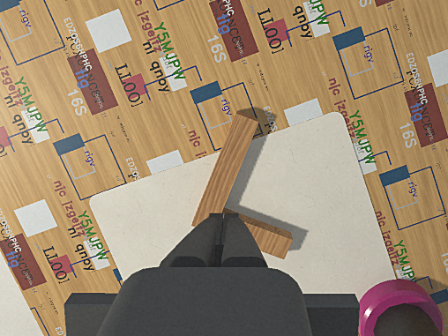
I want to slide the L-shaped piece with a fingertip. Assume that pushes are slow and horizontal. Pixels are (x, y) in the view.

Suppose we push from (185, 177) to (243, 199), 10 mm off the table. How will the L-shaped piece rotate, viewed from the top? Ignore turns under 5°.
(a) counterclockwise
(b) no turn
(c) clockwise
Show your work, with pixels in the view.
In the view, it goes mostly right.
The center of mass is at (235, 196).
The push's line passes through the center of mass.
Pushing right, through the center of mass, slides it with almost no turn.
Answer: b
